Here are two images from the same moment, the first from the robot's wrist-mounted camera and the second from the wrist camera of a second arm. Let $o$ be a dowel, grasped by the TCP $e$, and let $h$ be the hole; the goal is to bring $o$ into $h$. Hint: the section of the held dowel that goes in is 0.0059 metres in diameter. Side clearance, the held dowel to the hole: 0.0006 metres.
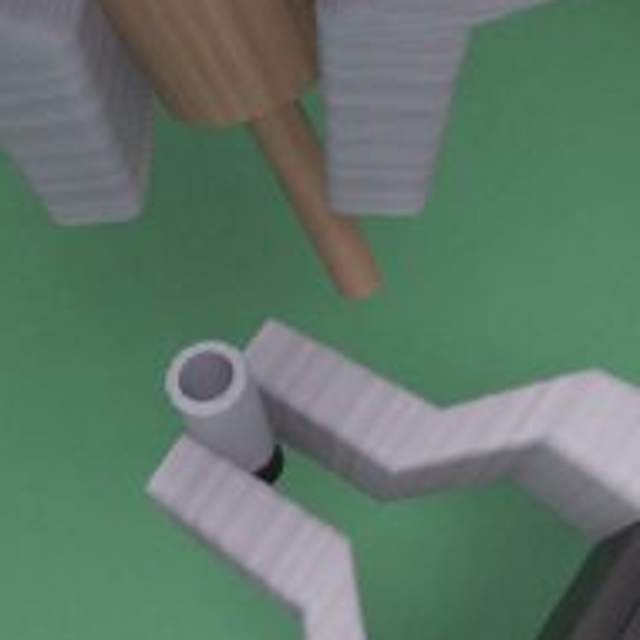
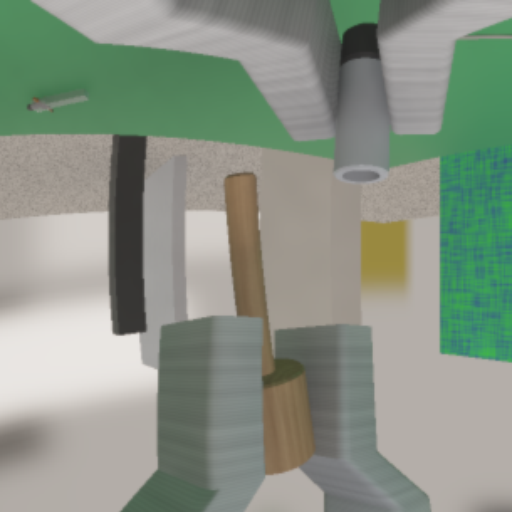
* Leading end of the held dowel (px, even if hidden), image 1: [360, 283]
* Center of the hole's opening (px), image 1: [205, 376]
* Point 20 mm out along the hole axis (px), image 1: [165, 299]
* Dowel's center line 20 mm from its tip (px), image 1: [308, 181]
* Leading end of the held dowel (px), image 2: [239, 174]
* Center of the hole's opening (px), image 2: [361, 176]
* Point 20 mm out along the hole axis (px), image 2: [359, 278]
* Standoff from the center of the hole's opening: 0.7 mm
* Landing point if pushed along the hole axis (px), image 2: [240, 170]
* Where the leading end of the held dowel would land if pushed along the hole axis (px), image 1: [360, 286]
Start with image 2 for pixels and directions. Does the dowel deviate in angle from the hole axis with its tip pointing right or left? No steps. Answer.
Left
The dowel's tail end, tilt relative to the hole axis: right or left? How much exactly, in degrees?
5 degrees right
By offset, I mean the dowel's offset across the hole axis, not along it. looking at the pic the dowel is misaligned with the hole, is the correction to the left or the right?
to the right
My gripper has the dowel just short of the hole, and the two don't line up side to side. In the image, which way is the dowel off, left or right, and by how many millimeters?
Left, 22.4 mm
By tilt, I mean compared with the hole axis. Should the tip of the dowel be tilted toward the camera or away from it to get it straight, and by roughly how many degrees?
Away from the camera, 14°
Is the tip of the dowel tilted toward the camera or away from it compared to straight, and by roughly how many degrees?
Toward the camera, 14°
